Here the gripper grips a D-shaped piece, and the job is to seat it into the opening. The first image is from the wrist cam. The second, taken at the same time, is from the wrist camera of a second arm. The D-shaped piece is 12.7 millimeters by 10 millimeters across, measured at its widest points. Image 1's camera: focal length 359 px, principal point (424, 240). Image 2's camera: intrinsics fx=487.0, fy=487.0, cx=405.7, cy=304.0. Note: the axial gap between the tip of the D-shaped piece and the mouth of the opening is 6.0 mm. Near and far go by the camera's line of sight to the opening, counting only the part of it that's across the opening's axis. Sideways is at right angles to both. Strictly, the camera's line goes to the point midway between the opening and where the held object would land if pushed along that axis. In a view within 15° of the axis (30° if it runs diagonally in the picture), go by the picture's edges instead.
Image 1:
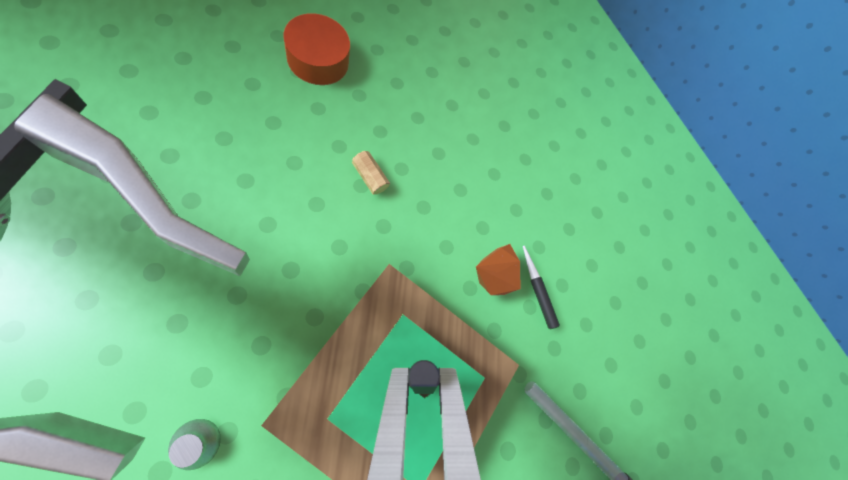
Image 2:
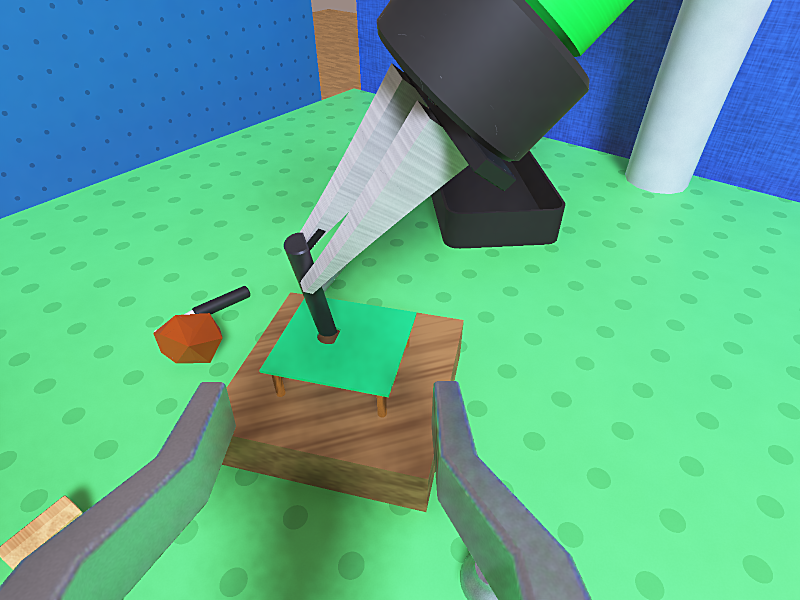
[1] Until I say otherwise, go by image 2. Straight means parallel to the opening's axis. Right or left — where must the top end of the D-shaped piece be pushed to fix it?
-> It must be pushed to the right.

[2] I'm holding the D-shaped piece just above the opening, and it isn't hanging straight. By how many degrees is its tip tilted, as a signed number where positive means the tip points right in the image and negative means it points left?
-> 6°
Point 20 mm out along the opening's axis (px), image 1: (430, 390)

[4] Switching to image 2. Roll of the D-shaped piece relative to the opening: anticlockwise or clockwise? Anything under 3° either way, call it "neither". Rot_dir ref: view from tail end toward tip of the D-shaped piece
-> Anticlockwise

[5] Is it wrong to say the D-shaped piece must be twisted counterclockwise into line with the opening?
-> Yes
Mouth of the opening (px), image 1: (421, 386)
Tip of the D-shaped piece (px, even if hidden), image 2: (328, 327)
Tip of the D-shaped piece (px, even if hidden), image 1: (423, 387)
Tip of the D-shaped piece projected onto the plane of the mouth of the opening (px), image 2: (329, 335)
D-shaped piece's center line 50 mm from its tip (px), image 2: (309, 273)

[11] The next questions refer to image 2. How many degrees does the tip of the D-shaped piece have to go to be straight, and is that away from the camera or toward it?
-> 16°, toward the camera

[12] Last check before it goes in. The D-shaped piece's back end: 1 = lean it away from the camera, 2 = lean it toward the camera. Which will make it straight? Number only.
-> 1
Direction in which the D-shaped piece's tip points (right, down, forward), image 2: [0.05, 0.54, 0.84]
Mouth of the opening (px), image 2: (329, 335)
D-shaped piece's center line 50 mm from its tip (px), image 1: (423, 380)
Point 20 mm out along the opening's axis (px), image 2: (326, 308)
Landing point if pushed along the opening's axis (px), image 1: (421, 386)

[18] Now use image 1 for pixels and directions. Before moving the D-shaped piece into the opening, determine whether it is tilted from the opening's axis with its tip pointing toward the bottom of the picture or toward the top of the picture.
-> Down
